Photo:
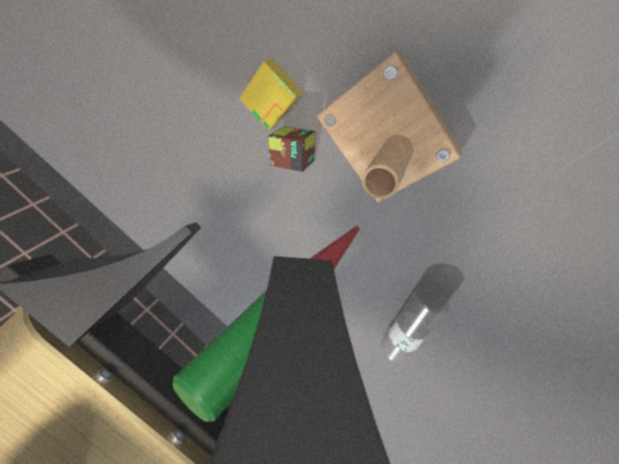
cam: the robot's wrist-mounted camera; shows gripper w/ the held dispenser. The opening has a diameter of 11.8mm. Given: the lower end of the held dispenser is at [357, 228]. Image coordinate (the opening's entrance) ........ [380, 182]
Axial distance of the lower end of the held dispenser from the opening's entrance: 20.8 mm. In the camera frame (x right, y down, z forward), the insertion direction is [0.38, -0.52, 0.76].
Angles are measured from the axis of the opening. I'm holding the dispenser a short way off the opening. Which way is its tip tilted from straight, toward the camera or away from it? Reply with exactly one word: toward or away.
toward

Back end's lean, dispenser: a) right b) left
b

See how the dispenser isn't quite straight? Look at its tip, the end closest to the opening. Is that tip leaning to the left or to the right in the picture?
Right

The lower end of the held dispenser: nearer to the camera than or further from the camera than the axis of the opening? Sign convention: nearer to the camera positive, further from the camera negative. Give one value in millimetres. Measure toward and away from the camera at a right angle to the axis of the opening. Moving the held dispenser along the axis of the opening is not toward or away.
-10

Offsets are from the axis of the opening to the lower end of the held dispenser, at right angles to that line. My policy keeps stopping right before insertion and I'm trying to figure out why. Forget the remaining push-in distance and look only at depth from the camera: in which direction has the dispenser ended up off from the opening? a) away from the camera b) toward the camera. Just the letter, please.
a

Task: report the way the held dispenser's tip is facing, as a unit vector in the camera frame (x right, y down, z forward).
[0.57, -0.50, 0.65]

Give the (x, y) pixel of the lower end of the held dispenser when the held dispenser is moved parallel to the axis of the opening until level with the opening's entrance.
[371, 202]
